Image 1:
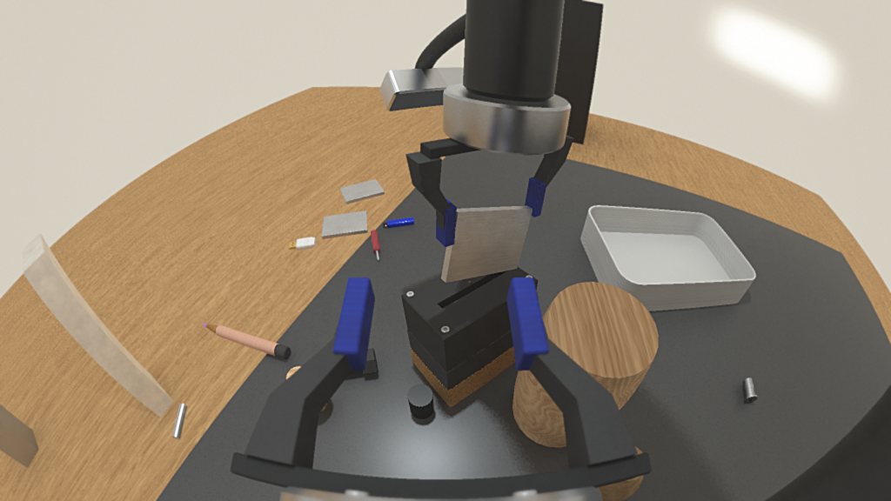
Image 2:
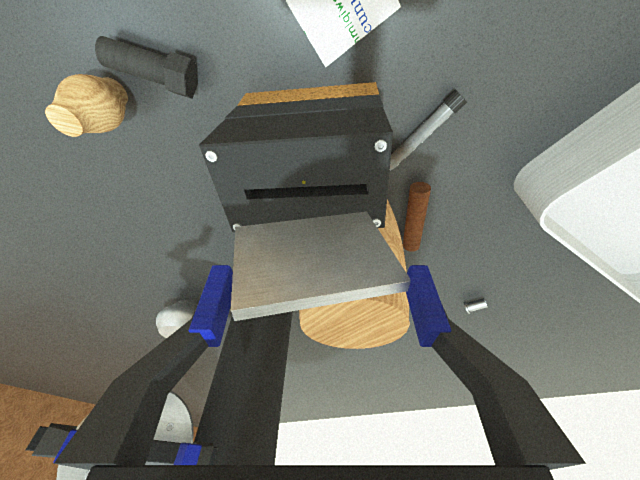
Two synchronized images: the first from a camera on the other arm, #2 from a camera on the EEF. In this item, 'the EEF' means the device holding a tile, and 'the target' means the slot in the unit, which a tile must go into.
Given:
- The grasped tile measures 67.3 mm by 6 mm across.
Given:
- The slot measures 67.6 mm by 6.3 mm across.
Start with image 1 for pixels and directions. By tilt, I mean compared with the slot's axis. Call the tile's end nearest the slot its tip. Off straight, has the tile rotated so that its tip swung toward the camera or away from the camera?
Toward the camera
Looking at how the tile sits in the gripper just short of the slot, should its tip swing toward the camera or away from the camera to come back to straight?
Its tip should swing 11.4° away from the camera.
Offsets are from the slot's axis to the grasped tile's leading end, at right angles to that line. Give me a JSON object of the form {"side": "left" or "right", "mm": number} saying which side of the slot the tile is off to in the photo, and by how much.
{"side": "right", "mm": 5.3}
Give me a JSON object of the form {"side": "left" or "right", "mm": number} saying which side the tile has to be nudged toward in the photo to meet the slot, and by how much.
{"side": "left", "mm": 5.3}
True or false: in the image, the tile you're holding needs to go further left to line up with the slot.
True
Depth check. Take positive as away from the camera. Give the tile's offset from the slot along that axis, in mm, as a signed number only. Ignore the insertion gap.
-5.7
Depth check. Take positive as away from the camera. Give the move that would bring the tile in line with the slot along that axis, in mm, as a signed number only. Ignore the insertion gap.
+5.7
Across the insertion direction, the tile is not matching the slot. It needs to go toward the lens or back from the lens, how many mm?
Back from the lens, 5.7 mm.
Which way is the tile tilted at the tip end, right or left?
Left
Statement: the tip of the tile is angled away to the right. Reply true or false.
false
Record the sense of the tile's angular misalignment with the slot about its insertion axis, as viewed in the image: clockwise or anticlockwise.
clockwise
